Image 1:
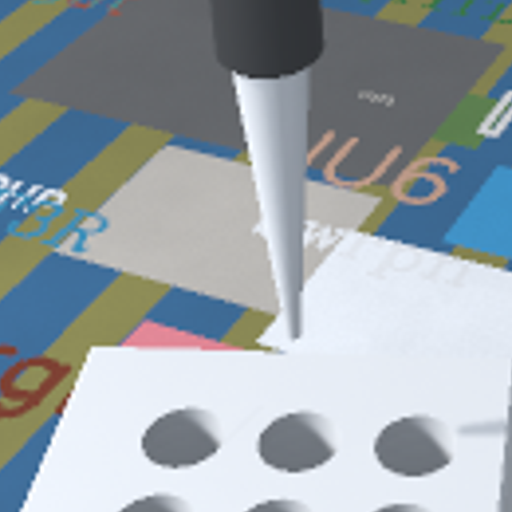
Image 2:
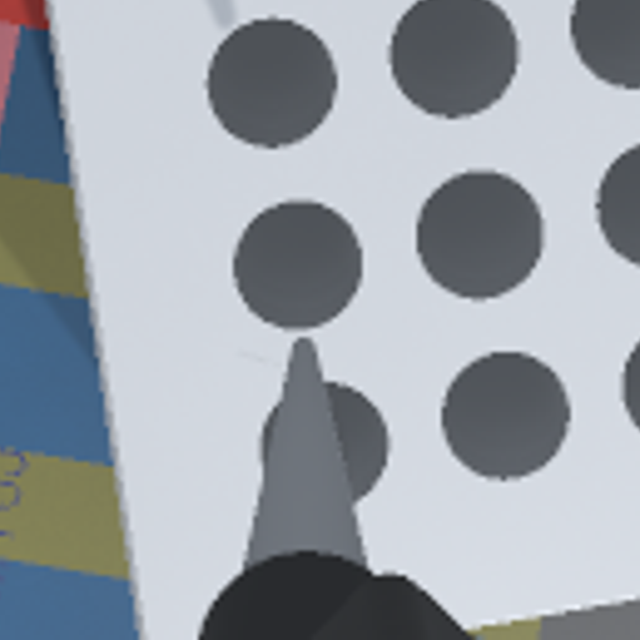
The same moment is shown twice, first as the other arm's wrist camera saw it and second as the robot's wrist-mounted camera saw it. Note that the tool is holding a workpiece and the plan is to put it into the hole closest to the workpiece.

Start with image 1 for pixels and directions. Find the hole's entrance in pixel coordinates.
[299, 441]

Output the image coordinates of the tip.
[293, 335]

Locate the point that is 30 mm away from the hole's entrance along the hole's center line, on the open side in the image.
[279, 286]

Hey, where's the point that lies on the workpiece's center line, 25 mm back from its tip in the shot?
[281, 190]

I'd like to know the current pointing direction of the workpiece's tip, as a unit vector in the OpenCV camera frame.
[0.00, 0.88, 0.47]

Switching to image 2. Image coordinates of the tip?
[303, 348]

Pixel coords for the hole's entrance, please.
[298, 265]

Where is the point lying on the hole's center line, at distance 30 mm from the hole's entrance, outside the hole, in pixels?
[320, 409]

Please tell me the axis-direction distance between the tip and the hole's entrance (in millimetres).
20.4

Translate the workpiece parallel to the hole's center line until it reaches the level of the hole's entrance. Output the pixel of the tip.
[290, 256]

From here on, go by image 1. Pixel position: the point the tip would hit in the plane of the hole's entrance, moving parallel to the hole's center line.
[306, 438]

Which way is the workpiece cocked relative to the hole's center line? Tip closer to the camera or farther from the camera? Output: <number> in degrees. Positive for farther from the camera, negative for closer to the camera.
-3

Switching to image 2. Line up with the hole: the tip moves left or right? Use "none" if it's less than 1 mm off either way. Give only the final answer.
none

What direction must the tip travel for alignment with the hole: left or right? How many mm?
0.6 mm right
